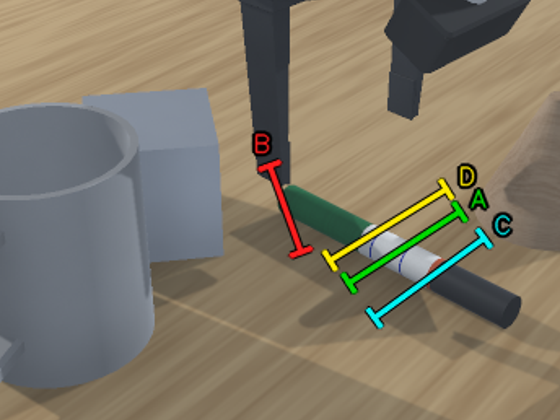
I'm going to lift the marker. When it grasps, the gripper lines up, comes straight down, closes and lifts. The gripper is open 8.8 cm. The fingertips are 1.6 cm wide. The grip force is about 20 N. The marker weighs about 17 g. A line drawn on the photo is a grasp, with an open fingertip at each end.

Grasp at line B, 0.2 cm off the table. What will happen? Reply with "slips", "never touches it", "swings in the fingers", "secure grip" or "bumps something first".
slips
